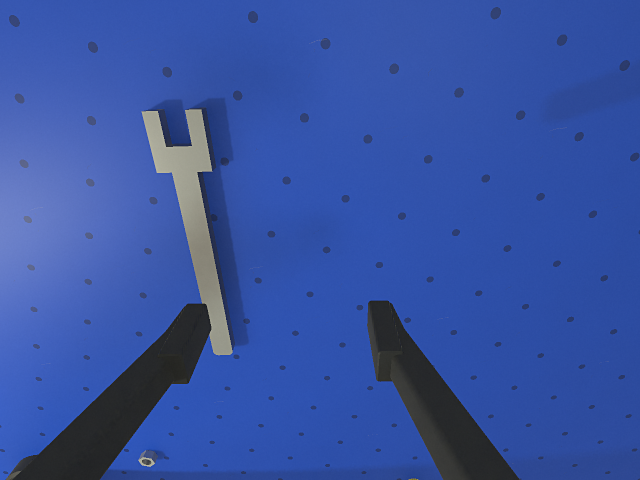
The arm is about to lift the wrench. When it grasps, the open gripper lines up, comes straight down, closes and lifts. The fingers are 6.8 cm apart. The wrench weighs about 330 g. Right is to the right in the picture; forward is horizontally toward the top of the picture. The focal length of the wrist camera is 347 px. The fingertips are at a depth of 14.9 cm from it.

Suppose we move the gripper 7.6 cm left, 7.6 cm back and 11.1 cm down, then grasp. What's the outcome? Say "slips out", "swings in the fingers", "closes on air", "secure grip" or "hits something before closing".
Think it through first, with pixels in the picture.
Open fingertips: [169, 301] and [252, 300]
Their height above the table: 1.4 cm
Way in: clear.
Between the pads: nothing. They close 0.4 cm short of it.
Answer: closes on air
